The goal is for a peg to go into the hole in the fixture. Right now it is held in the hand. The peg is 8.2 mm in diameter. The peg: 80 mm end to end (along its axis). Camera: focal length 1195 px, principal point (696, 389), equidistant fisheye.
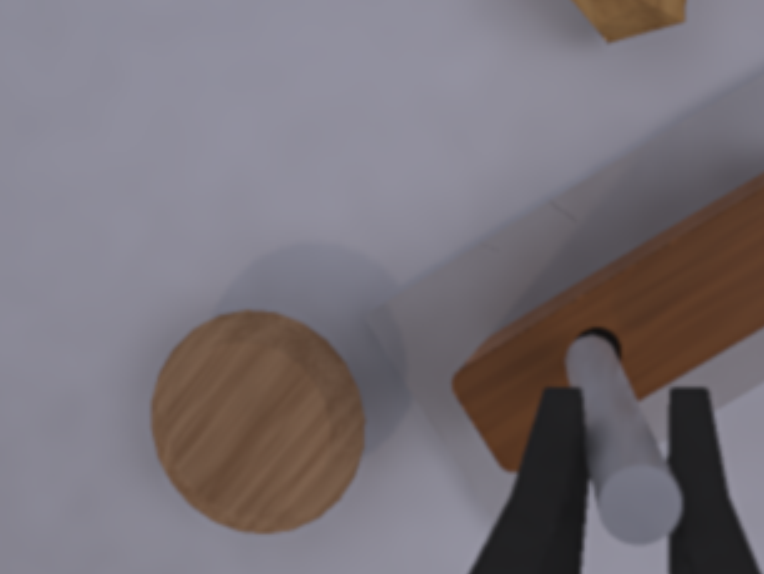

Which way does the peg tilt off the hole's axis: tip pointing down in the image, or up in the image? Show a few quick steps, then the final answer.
Tip at (590, 360)
50 mm back along its center line: (615, 433)
If it were straight, that would be at (580, 419)
The difference has a component of 14.6 px down in the image
At about 8.06 px/mm, that's 14.6 / 8.06 = 1.8 mm
Its back end leans asin(1.8 / 50) = 2° that way, so its tip points up in the image
Answer: Up

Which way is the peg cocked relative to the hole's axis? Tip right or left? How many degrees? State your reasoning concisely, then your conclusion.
Tip at (590, 360)
50 mm back along its center line: (615, 433)
If it were straight, that would be at (580, 419)
The difference has a component of 34.5 px right
At about 8.21 px/mm, that's 34.5 / 8.21 = 4.2 mm
Its back end leans asin(4.2 / 50) = 5° that way, so its tip points left
Answer: Left, 5°
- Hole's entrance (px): (597, 351)
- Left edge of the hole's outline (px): (572, 352)
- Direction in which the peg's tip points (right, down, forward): [-0.15, -0.20, 0.97]

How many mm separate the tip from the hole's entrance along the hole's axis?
Unclear from nearly end-on: roughly 6 to 28 mm. A side view would help.
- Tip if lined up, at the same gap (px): (595, 359)
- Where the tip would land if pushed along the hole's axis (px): (592, 353)
